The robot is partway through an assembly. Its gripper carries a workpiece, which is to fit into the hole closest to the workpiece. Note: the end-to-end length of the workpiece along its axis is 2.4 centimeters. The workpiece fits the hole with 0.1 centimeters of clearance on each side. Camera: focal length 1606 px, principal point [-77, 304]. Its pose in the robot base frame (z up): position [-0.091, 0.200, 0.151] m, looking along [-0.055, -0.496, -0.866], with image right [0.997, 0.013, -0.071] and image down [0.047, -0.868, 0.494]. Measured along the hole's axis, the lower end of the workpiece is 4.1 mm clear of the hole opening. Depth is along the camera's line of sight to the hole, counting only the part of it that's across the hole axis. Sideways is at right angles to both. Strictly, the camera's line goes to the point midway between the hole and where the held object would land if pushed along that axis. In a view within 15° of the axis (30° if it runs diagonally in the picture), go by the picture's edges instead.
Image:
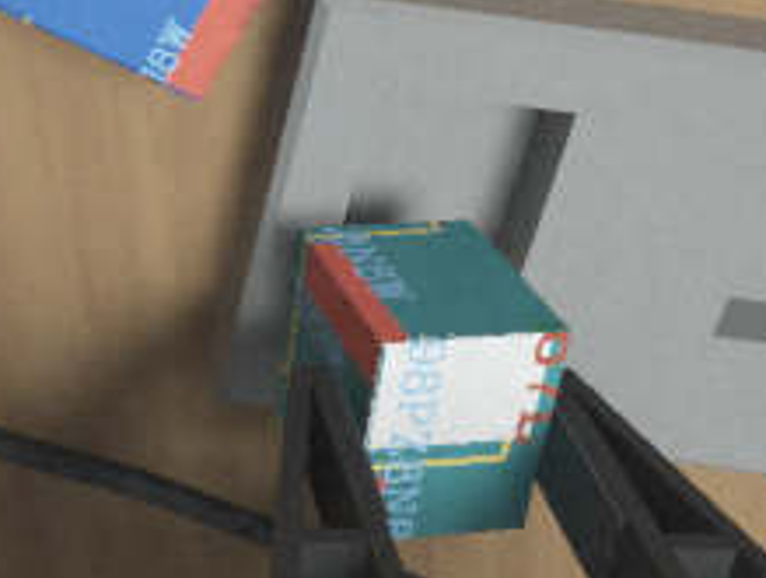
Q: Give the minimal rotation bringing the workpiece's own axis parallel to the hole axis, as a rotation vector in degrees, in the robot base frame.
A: [-1, -12, 0]
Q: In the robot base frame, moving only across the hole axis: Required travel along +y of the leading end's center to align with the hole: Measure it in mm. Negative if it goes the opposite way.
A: 11.6
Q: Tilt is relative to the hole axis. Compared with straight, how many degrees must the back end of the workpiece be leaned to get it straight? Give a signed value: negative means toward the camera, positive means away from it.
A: -6°
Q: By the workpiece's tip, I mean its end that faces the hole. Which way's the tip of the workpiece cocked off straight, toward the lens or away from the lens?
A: Toward
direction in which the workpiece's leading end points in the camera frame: [-0.13, -0.50, 0.85]
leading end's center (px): [368, 317]
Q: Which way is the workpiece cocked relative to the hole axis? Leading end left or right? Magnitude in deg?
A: left, 10 deg
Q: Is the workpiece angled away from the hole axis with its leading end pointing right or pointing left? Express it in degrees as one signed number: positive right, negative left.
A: -10
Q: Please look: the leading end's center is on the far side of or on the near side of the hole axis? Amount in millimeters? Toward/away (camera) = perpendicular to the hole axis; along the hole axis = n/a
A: far side, 7.0 mm
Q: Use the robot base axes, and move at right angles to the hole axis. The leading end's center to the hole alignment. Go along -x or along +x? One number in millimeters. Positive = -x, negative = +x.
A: -7.2
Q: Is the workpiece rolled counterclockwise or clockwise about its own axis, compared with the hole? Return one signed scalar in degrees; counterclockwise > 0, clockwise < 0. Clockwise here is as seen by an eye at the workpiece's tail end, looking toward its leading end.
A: 6
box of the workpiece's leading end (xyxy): [273, 217, 467, 412]
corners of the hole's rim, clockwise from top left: [380, 86], [577, 113], [504, 322], [322, 297]
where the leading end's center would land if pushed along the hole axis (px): [361, 299]
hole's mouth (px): [445, 209]
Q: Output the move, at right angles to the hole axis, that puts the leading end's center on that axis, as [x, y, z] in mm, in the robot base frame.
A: [7.2, 11.6, 0.0]
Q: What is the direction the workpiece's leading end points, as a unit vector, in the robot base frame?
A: [-0.20, 0.01, -0.98]
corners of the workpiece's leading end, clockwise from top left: [299, 227], [467, 217], [431, 401], [273, 412]
